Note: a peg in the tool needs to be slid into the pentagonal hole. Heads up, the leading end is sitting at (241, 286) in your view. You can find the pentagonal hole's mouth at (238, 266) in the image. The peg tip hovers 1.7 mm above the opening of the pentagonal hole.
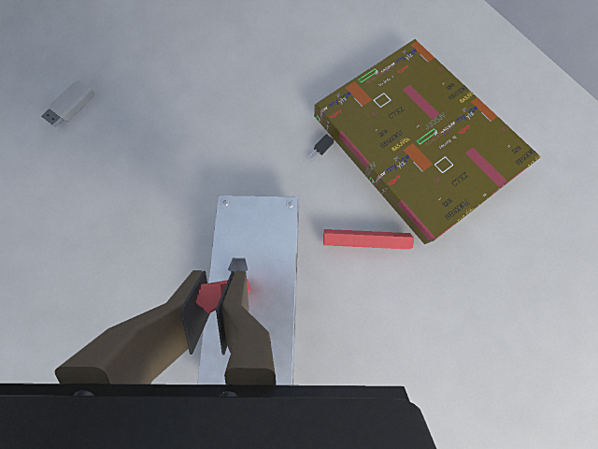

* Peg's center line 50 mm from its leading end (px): (216, 295)
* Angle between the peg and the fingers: 32 deg
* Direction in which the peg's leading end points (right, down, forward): [-0.01, 0.16, 0.99]
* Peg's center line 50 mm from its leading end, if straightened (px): (213, 285)
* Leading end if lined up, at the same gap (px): (237, 266)
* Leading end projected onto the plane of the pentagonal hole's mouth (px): (242, 286)
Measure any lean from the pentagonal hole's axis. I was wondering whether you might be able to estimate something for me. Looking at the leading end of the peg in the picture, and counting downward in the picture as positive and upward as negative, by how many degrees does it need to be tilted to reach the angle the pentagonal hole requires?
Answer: +4°
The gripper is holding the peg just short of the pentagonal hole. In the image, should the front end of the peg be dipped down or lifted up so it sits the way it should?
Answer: down
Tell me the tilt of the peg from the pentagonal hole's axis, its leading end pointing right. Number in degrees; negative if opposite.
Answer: -2
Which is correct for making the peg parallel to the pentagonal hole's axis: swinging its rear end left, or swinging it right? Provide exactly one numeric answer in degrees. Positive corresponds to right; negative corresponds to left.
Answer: -2
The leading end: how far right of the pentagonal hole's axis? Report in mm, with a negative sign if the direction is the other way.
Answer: 3.4
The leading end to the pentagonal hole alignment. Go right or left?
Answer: Left
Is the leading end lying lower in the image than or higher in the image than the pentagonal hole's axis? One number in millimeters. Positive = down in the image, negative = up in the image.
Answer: 12.2
